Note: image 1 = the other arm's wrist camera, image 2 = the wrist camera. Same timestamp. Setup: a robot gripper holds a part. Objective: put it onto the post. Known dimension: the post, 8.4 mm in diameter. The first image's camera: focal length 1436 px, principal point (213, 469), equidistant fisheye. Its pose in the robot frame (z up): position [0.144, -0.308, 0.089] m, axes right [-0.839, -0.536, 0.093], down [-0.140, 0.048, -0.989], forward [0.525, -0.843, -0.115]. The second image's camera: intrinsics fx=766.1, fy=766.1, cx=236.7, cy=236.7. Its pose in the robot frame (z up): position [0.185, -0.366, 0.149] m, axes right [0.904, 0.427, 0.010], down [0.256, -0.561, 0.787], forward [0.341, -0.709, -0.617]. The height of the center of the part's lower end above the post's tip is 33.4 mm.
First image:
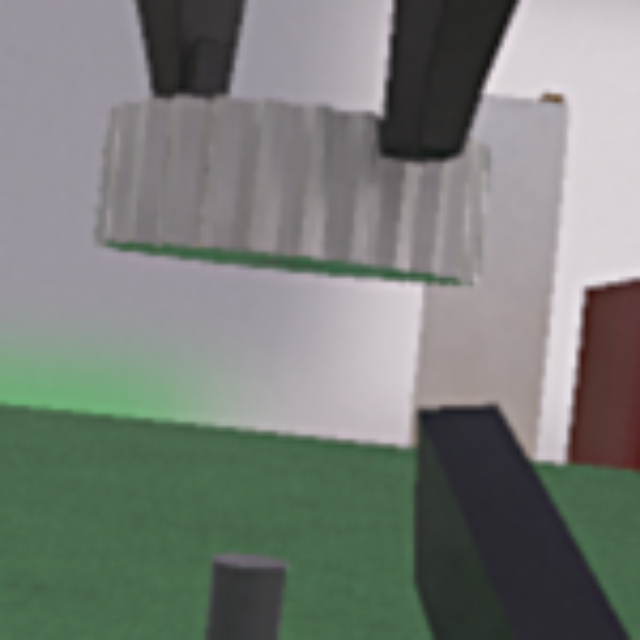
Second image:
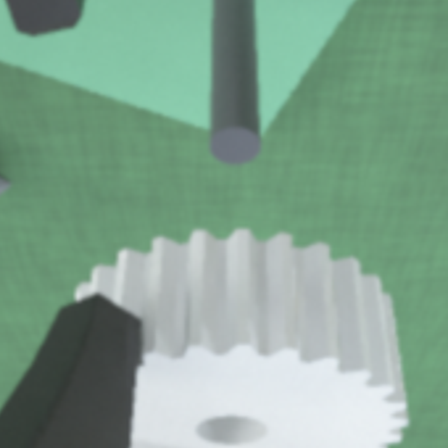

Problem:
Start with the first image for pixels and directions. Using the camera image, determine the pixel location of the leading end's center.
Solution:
(285, 264)
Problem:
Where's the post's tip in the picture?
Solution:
(249, 560)
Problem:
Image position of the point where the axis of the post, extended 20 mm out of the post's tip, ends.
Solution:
(267, 383)
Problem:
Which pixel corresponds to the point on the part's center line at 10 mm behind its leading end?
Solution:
(294, 175)
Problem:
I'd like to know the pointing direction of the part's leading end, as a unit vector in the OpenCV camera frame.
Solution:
[-0.10, 0.99, 0.10]
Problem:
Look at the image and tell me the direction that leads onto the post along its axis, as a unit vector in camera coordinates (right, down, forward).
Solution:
[-0.09, 0.99, 0.12]
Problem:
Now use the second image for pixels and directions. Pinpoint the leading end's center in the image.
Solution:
(232, 326)
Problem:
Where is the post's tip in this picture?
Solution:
(235, 146)
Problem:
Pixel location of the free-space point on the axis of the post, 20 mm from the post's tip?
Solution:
(236, 244)
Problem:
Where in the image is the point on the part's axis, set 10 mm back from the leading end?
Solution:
(231, 394)
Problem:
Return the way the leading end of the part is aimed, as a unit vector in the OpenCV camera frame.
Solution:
[0.00, -0.80, 0.61]
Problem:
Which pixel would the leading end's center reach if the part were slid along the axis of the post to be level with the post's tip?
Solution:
(231, 148)
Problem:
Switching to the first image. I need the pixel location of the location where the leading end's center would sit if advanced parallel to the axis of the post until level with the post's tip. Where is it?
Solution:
(256, 560)
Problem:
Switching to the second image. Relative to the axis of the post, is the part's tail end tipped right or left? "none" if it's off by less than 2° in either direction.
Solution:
none
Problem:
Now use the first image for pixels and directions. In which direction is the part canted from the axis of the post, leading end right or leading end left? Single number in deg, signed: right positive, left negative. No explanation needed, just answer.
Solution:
-1
